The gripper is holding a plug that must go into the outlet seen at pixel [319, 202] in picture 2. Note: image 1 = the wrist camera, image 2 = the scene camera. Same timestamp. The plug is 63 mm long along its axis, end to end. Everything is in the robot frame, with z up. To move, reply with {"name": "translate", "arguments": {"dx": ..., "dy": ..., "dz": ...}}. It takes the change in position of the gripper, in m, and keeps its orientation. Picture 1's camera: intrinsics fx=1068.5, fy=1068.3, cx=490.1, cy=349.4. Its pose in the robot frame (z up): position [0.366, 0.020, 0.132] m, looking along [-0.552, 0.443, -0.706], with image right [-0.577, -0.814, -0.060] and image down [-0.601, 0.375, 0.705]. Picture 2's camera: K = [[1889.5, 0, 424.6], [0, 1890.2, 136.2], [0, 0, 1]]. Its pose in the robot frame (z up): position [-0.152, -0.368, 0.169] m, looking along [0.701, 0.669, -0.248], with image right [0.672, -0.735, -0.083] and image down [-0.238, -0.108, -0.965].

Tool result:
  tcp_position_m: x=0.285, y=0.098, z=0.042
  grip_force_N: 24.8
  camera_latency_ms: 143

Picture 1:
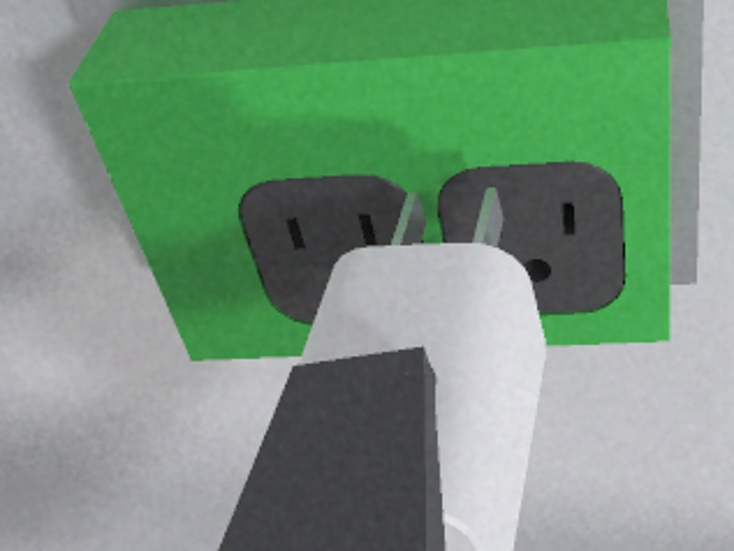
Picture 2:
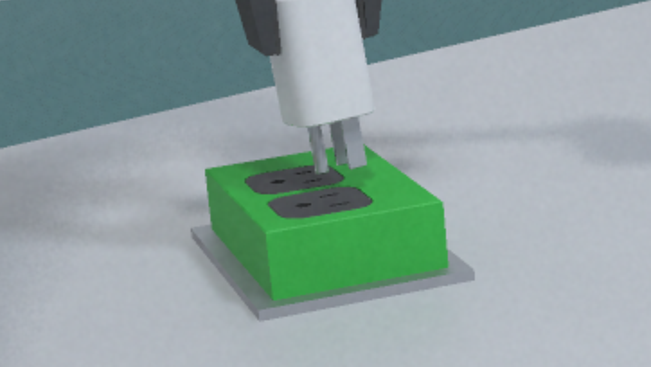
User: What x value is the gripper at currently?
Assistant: 0.285
